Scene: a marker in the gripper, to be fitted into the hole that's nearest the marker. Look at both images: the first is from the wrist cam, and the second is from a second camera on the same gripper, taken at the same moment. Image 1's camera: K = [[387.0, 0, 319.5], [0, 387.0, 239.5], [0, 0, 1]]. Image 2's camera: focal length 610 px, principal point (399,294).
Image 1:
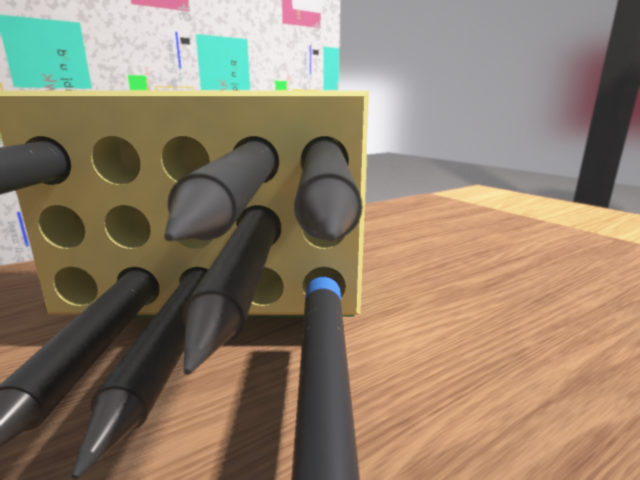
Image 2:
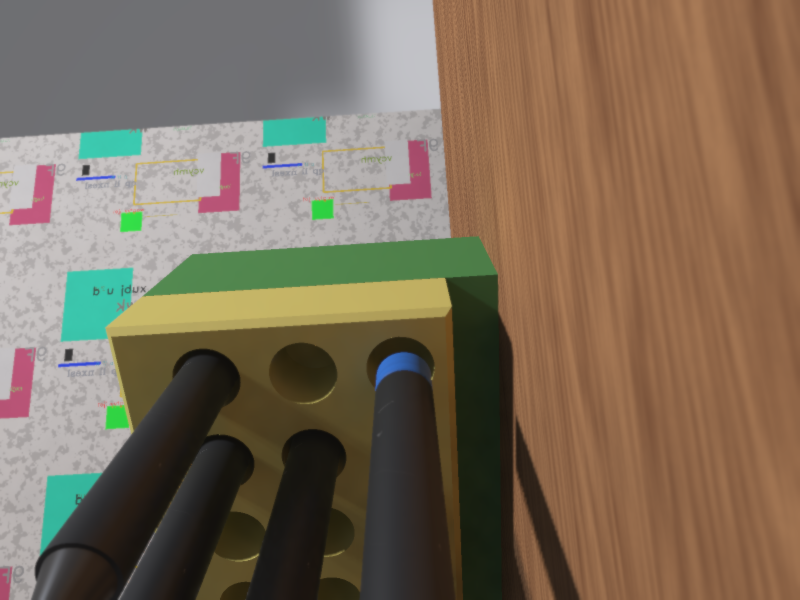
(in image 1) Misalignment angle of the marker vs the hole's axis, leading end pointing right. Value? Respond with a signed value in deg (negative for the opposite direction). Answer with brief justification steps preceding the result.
Leading end at (322,291)
50 mm back along its center line: (323,372)
If it were straight, that would be at (323,372)
The difference has a component of 0.0 px left
At about 3.51 px/mm, that's 0.0 / 3.51 = 0.0 mm
Its tail end leans asin(0.0 / 50) = 0° that way
Answer: 0
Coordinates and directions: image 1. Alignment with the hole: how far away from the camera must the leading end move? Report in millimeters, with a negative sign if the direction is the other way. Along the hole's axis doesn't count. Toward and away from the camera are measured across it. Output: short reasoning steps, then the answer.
Image 1: leading end at (322,291), hole at (324,286)
Image 2: leading end at (403,375), hole at (400,368)
Let g be the gap along the axis, d the offset away from image 1's camera, and s the offset to the right in image 1
s ≈ -0.6 mm
In image 1 it looks 2.2 mm out along the axis: 0.44 g + 0.9 d = 2.2
In image 2 it looks 0.8 mm across the axis (right is positive): 1.0 d - 0.08 s = 0.8
Solving: g = 3.5 mm, d = 0.8 mm
Answer: -0.8
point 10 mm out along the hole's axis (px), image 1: (324,298)
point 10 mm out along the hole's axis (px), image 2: (400,386)
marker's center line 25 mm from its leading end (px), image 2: (404,427)
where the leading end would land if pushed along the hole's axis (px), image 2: (403,370)
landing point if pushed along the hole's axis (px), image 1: (322,288)
